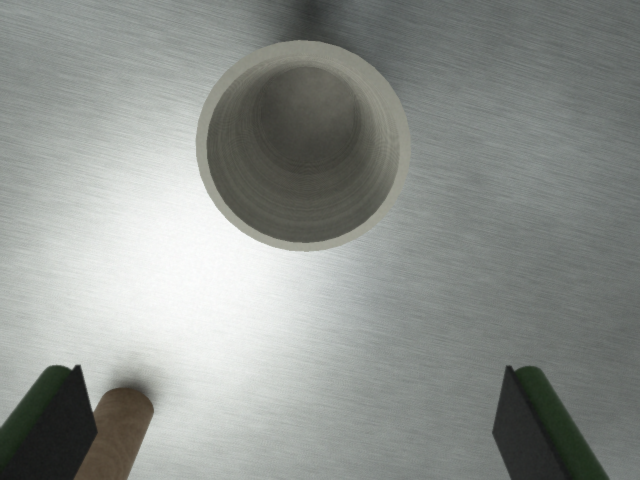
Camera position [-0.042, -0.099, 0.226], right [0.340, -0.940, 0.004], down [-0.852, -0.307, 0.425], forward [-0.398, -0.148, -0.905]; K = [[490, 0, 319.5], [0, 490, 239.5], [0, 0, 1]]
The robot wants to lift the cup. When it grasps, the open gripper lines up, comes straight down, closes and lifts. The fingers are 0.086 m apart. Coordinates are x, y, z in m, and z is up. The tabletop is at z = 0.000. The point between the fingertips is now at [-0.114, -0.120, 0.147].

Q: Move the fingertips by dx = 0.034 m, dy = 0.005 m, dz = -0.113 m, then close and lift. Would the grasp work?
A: Yes

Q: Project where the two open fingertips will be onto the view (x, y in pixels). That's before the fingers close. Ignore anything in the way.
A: [212, 124] and [432, 125]

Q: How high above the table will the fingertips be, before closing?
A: 0.034 m
